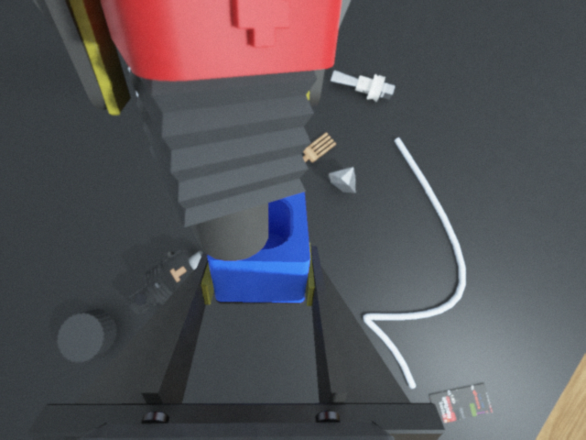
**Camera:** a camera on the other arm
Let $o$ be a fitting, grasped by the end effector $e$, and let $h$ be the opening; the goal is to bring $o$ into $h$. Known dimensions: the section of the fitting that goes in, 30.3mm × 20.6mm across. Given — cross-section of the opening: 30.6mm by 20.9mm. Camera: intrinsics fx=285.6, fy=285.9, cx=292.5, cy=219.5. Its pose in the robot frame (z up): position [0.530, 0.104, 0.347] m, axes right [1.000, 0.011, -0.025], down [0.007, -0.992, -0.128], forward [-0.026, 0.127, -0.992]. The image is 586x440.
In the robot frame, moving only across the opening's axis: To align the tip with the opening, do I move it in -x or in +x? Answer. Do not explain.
+x

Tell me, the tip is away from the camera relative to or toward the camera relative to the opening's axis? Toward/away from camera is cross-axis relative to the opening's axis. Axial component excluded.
toward

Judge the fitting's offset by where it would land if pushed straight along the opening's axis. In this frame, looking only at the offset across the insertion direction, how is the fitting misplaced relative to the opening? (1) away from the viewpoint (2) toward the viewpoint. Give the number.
2

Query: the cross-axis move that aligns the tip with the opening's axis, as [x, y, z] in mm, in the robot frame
[9.0, 10.9, -10.9]

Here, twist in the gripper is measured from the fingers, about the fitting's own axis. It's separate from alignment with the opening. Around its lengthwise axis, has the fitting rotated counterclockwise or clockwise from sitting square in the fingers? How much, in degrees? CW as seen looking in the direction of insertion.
counterclockwise, 19°

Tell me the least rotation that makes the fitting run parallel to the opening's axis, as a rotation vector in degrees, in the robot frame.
[0, 0, 0]

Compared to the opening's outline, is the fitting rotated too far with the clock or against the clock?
against

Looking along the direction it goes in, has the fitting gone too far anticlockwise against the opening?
Yes

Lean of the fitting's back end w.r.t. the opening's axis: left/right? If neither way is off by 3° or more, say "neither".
neither

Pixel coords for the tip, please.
(228, 228)

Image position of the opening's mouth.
(262, 218)

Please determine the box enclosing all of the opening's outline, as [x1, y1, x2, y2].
[232, 195, 291, 247]

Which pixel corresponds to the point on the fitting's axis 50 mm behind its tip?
(206, 42)

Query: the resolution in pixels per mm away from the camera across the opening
1.7

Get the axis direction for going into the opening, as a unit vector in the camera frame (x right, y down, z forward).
[-0.06, 0.77, 0.64]

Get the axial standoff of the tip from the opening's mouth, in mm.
8 mm

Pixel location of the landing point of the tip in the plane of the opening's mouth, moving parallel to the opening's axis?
(230, 246)

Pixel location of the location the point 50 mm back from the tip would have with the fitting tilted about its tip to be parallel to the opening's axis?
(206, 42)
